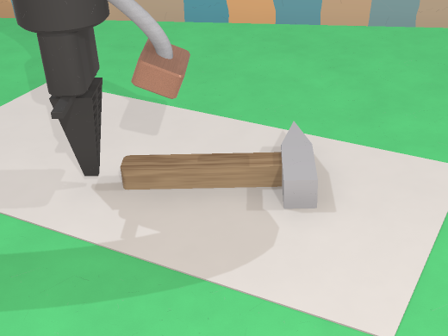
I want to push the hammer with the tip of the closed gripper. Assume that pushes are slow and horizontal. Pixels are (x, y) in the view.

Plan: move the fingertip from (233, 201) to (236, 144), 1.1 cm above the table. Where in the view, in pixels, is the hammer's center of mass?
(289, 167)

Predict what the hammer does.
It slides, and turns clockwise by about 50° (seen from above).
